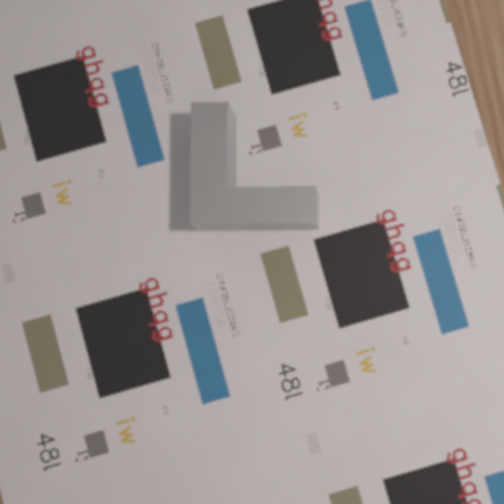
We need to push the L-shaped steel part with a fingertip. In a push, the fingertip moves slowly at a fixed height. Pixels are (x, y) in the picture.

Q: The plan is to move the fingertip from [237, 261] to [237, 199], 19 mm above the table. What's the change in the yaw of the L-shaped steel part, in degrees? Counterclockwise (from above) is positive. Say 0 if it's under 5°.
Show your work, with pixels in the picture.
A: In the picture, it goes mostly up.
The center of mass is at [239, 185].
The push's line passes through the center of mass.
Pushing up, through the center of mass, slides it with almost no turn.
Answer: 0
